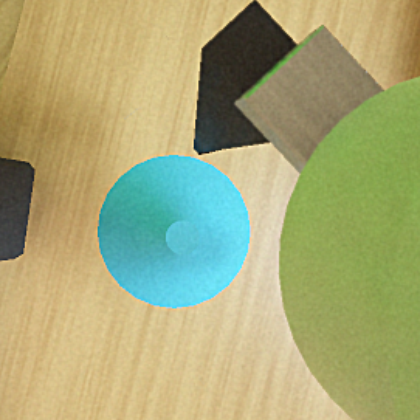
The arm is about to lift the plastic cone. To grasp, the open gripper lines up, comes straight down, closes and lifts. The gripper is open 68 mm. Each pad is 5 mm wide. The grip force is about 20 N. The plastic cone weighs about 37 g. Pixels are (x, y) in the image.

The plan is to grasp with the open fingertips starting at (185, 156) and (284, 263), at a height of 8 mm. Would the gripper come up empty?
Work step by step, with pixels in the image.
Way in: clear.
The fingers overlap it by 1 mm from their tips.
They only catch its edge, so the first finger pushes it aside.
Answer: Yes
